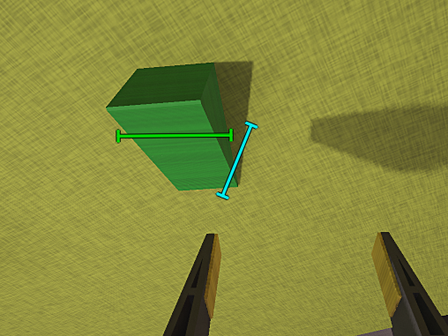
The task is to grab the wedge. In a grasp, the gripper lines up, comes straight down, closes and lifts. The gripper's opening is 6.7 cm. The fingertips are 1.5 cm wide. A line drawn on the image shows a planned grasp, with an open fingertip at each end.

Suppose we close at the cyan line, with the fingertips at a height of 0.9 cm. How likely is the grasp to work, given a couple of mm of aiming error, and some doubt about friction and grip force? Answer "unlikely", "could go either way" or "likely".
unlikely
